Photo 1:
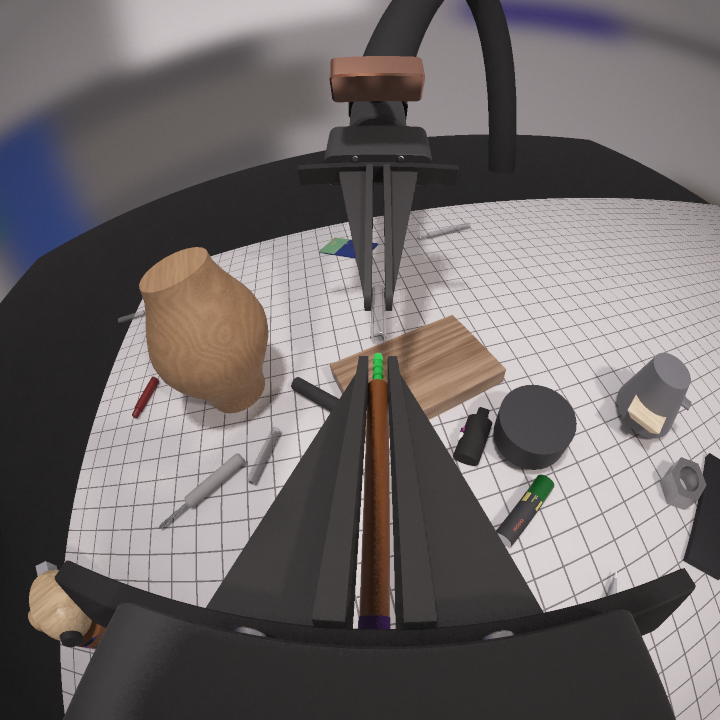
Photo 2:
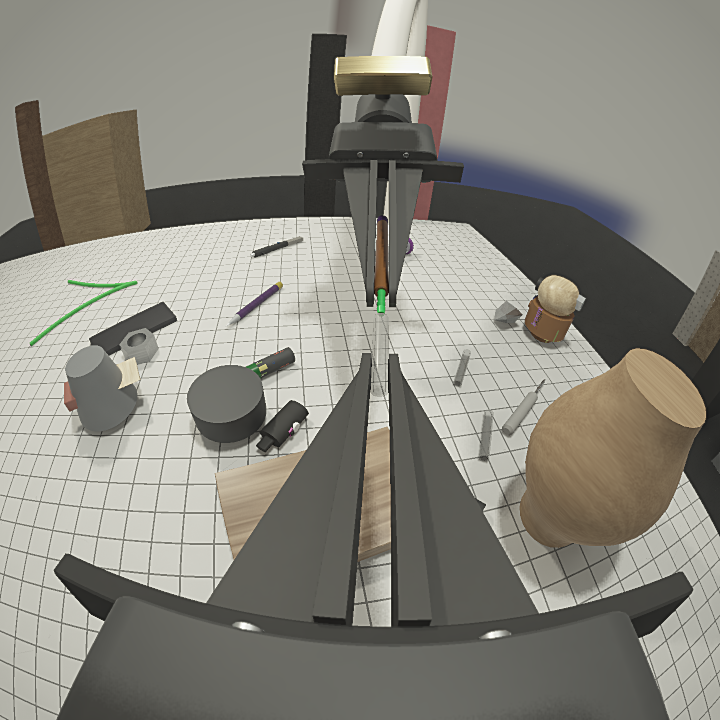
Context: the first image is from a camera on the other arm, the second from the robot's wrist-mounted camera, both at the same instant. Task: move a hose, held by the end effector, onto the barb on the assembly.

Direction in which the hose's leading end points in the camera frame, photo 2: [0.04, -0.73, 0.68]
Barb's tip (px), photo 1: [378, 355]
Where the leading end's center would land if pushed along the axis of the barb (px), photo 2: [381, 308]
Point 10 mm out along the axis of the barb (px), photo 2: [380, 326]
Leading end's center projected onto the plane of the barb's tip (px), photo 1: [378, 349]

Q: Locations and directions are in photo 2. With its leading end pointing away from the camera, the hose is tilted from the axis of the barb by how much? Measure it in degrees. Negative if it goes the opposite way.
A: 0

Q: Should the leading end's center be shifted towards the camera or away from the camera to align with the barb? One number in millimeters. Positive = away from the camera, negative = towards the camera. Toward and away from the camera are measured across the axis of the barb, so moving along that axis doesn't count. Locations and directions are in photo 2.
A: 3.9

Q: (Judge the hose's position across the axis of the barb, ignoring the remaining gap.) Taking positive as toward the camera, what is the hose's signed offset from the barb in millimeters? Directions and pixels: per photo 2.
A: +3.9 mm
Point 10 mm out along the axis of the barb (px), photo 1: [378, 342]
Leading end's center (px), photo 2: [380, 318]
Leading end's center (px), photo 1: [378, 338]
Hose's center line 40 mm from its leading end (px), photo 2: [379, 378]
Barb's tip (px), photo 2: [381, 314]
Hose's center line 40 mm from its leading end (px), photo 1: [378, 295]
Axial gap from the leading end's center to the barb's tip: 8.2 mm

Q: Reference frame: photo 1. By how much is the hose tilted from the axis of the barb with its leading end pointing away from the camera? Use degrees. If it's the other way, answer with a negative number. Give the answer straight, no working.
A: 0
